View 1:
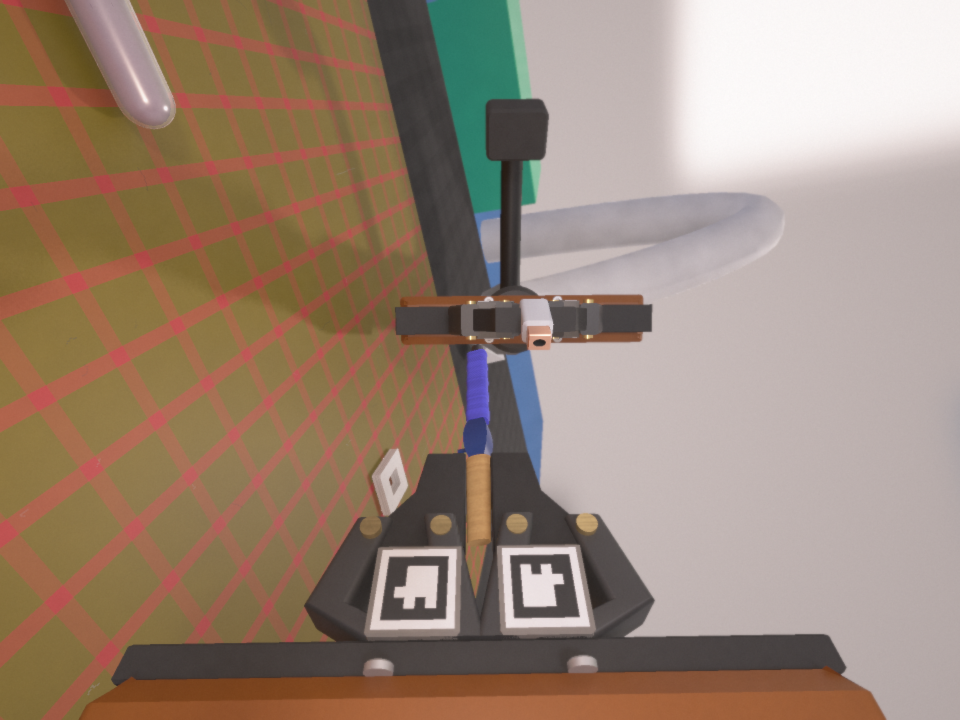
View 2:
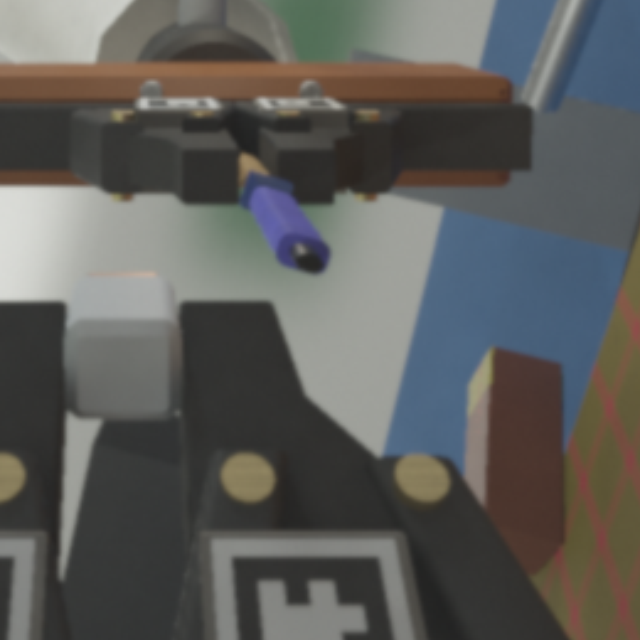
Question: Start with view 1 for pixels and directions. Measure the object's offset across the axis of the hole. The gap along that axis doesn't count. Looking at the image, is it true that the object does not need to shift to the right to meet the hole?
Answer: No
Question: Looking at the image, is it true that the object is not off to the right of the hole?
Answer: Yes
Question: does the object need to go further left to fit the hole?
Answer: no
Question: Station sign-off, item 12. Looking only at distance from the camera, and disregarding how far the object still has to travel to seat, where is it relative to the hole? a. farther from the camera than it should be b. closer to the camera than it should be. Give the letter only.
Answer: b
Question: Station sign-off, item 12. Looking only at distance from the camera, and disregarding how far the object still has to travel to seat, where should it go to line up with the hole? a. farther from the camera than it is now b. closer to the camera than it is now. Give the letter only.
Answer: a
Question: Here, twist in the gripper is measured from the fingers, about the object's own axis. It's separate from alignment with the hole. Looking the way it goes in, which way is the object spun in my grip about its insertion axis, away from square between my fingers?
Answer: Counterclockwise
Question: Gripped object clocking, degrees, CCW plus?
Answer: +17.2°
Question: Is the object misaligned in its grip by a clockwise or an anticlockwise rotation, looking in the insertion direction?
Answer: Anticlockwise
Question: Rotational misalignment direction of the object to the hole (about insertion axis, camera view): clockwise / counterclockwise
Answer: counterclockwise
